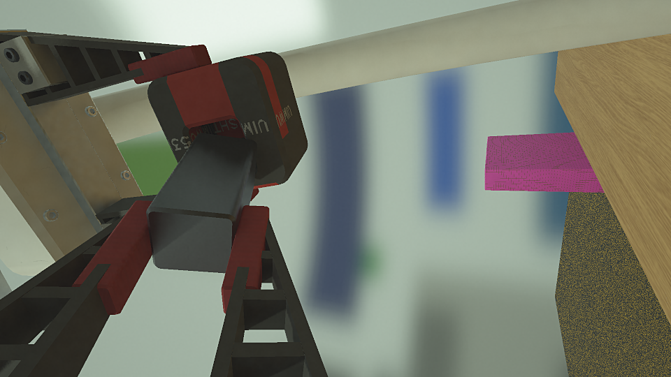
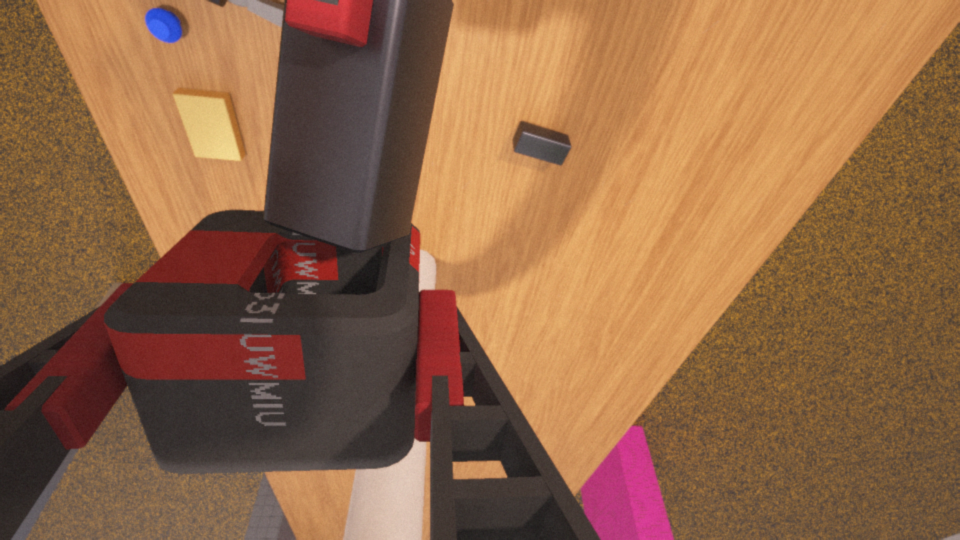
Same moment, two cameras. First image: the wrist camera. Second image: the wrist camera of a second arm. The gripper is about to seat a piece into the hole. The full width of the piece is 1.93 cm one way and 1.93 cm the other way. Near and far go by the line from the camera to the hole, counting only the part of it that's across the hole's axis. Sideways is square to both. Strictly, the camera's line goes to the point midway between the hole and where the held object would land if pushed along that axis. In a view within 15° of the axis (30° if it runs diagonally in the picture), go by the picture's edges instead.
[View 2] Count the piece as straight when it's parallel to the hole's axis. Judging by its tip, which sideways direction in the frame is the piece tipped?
Left
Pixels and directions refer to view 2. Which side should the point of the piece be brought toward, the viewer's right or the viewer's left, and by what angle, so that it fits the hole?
The viewer's right, 11°
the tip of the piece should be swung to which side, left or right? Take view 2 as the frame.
right
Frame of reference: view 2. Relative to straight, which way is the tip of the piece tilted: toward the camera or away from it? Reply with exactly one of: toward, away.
toward
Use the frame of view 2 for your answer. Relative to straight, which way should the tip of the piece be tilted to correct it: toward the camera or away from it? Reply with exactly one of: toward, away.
away
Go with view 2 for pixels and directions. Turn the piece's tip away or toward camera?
away
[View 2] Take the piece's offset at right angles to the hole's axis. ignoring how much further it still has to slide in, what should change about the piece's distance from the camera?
make it closer
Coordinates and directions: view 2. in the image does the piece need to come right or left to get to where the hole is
left
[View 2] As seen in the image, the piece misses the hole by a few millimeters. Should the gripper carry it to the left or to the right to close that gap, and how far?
To the left, 3.5 mm
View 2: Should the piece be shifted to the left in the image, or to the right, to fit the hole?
It should be shifted to the left.
